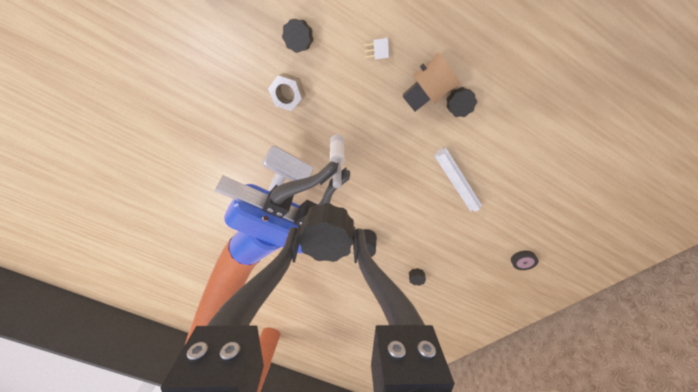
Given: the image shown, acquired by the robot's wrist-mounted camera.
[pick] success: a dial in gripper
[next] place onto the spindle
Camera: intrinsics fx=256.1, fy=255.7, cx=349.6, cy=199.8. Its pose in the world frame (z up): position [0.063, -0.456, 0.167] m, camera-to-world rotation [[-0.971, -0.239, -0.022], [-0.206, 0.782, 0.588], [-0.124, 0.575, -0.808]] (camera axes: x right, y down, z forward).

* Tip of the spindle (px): [337, 185]
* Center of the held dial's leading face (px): [328, 223]
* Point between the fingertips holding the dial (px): [326, 232]
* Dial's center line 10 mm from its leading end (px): [326, 236]
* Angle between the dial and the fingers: 12°
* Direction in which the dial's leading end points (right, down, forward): [0.04, -0.59, 0.81]
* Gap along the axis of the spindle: 31.2 mm
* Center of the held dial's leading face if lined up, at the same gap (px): [337, 223]
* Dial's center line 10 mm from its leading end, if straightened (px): [328, 237]
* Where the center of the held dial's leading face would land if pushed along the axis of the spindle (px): [329, 185]
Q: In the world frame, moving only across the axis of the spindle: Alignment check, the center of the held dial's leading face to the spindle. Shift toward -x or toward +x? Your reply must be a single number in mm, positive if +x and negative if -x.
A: -4.4
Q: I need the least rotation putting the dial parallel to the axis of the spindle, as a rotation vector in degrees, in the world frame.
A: [-6, -6, -1]
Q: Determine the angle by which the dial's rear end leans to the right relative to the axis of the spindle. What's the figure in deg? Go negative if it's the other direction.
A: -5
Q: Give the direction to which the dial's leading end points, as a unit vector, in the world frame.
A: [0.09, 0.00, -1.00]
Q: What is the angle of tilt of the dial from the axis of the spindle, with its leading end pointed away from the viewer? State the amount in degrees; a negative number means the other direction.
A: 7
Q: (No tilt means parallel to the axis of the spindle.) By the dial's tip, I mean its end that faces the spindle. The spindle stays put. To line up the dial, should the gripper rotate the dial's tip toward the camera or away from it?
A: Rotate the tip 7° toward the camera.
